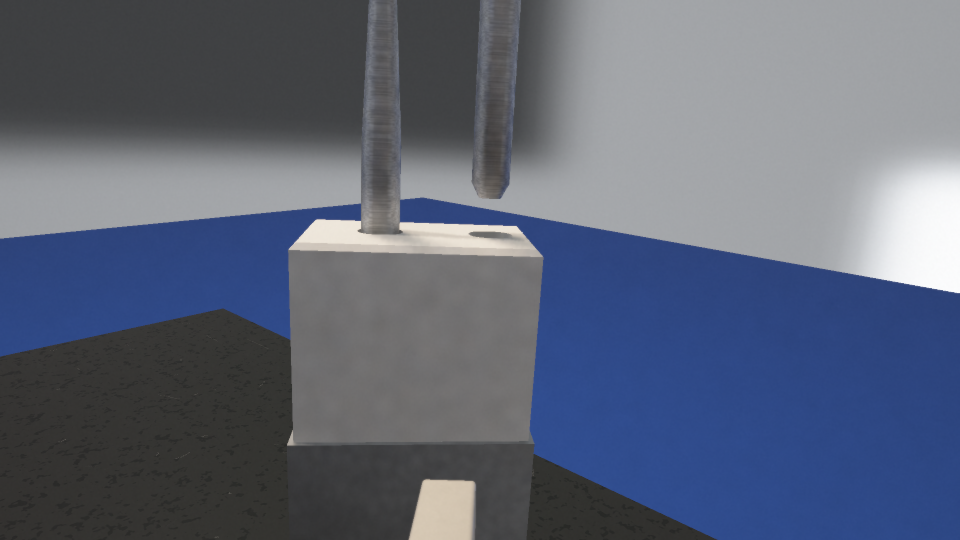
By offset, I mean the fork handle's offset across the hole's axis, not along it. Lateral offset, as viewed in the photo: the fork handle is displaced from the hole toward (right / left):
Left

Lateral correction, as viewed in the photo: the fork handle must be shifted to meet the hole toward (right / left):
Right
